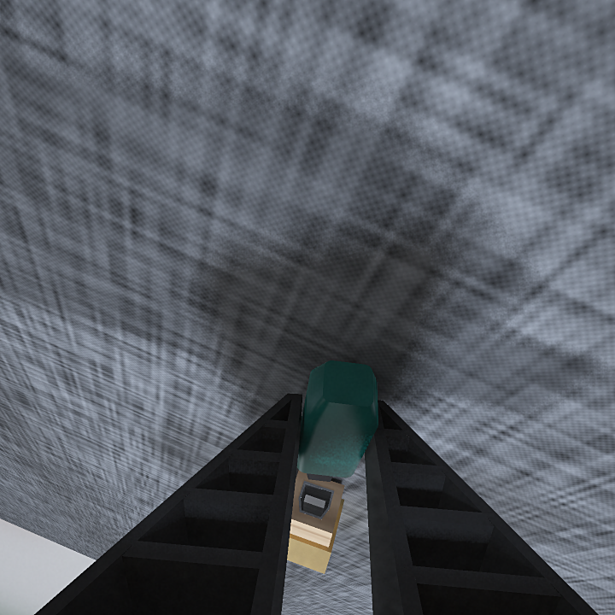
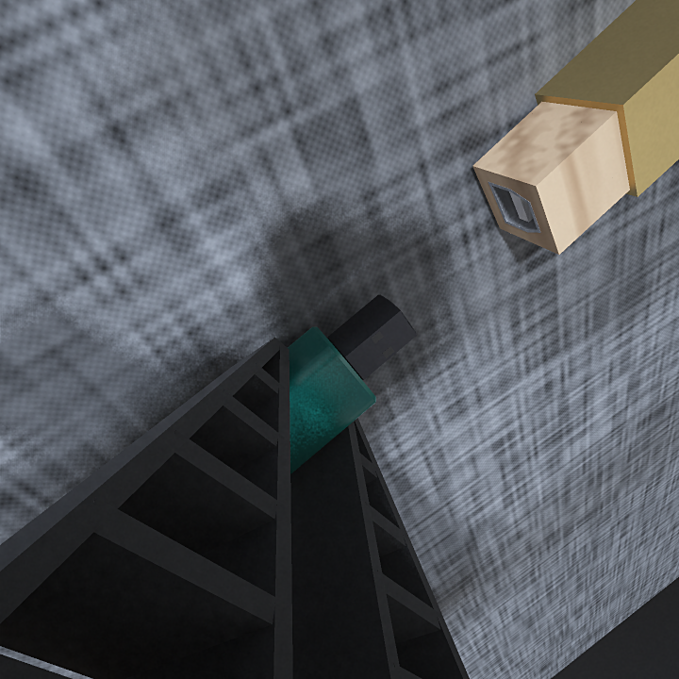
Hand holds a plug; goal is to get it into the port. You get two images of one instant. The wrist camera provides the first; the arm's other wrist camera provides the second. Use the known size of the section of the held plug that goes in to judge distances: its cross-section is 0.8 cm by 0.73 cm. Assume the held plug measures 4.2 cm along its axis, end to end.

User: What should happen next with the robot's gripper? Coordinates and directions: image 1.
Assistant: Tilt the plug's tail end 4.0 deg to the left, pivoting on its tip. Twist it 13.3 deg clockwise, as seen from its tail end. Then guide it straight in.
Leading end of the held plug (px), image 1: (320, 466)
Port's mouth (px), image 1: (314, 500)
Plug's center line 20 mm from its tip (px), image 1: (330, 434)
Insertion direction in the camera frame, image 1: [-0.03, 0.67, 0.74]
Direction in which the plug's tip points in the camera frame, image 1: [-0.10, 0.65, 0.76]
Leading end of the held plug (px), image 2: (400, 316)
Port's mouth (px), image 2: (515, 210)
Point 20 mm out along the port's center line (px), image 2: (428, 290)
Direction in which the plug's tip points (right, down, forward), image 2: [0.77, -0.64, 0.03]
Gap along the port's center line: 26.5 mm
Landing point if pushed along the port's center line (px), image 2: (515, 209)
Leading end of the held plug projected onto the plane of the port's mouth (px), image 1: (315, 500)
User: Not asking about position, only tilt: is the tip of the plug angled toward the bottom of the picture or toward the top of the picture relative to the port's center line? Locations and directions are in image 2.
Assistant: Down
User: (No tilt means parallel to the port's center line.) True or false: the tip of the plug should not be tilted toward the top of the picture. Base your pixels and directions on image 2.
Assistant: False
